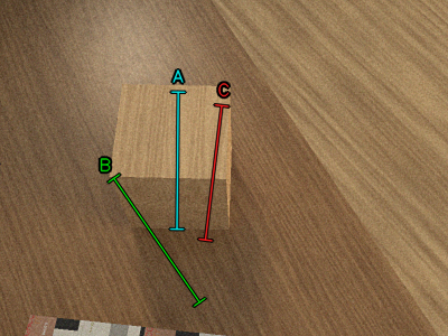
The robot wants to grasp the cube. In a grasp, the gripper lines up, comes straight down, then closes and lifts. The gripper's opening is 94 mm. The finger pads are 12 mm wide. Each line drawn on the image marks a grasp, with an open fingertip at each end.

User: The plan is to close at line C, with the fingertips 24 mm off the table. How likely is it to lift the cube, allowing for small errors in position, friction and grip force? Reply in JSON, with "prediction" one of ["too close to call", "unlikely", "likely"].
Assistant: {"prediction": "likely"}
